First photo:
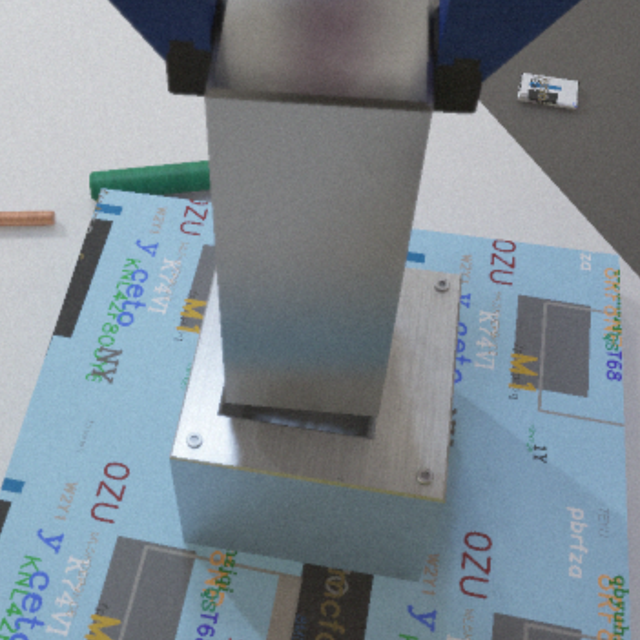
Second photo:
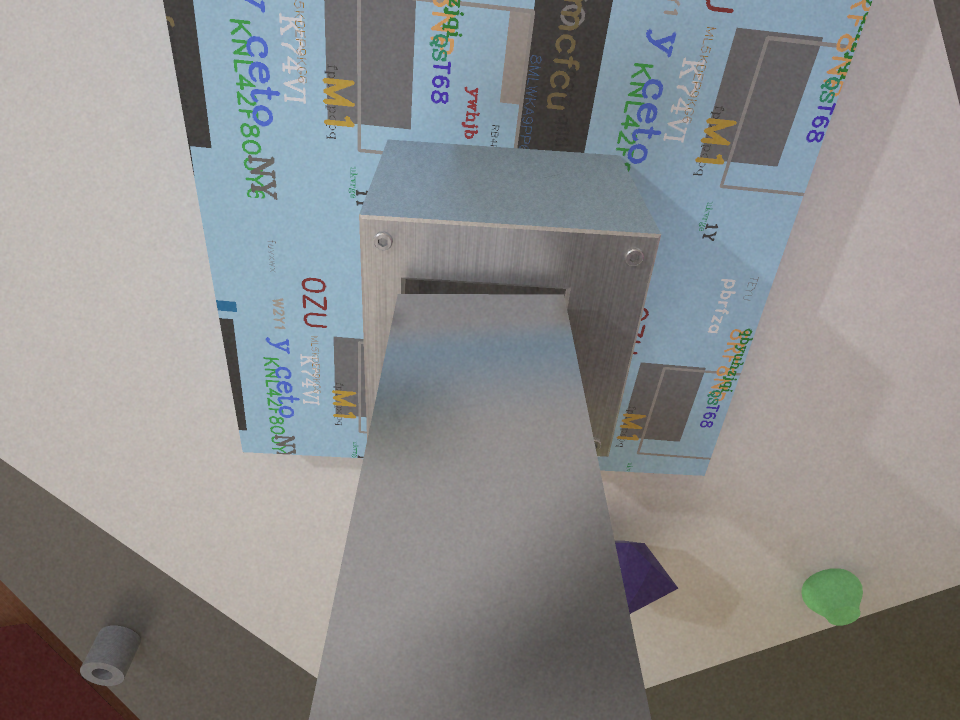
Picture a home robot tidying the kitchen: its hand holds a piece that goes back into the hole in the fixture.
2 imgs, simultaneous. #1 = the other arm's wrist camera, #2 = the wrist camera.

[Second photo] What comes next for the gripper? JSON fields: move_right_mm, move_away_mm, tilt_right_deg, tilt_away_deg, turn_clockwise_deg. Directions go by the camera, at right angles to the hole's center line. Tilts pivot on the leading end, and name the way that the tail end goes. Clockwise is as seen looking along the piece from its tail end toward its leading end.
{"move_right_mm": -0.1, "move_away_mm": 1.1, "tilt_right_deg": 0, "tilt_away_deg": 0, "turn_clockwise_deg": 4}
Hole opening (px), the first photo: (306, 360)
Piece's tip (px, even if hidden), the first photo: (307, 347)
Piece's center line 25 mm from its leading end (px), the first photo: (310, 293)
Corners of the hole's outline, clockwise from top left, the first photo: (247, 290), (386, 309), (371, 436), (220, 413)
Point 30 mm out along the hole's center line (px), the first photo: (309, 296)
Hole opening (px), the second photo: (480, 352)
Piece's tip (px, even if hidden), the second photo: (480, 359)
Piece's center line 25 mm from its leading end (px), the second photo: (480, 424)
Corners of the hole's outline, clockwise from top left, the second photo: (404, 280), (566, 290), (546, 415), (404, 407)
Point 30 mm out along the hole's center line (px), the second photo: (480, 429)
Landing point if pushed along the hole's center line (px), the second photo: (480, 349)
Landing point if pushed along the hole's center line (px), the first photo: (306, 356)
